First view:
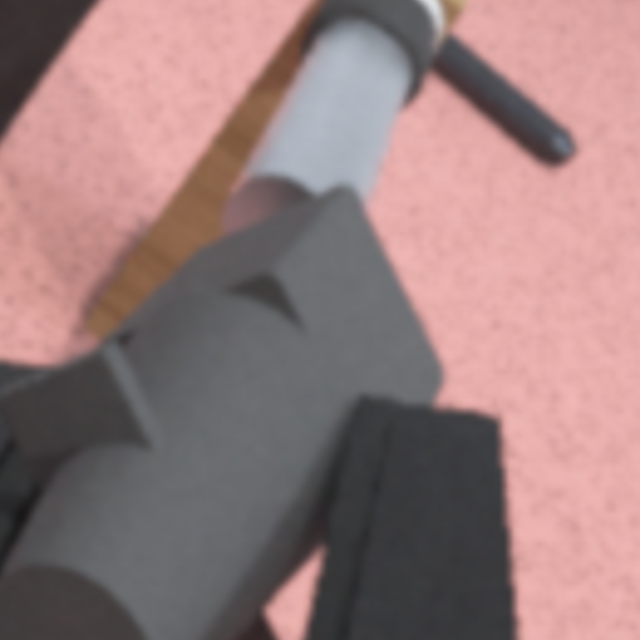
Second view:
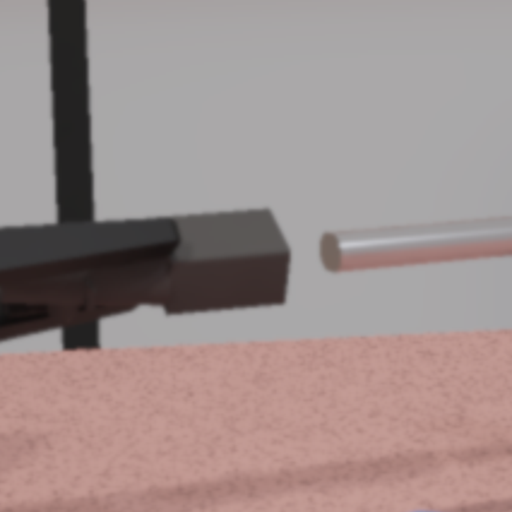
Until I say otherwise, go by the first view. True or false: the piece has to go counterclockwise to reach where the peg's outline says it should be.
True.
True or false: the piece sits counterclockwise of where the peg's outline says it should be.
False.
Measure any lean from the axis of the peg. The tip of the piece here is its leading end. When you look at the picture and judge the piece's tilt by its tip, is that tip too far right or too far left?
The tip is too far right.
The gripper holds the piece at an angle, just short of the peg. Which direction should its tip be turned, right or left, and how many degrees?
Left, 6 degrees
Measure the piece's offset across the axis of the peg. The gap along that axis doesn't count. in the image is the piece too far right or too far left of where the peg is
too far right
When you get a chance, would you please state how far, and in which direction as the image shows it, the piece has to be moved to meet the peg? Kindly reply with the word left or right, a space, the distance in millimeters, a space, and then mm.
left 4.1 mm
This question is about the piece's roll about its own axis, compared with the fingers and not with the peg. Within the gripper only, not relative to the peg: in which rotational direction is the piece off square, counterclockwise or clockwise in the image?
Counterclockwise
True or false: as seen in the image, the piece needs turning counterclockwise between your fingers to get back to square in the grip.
False
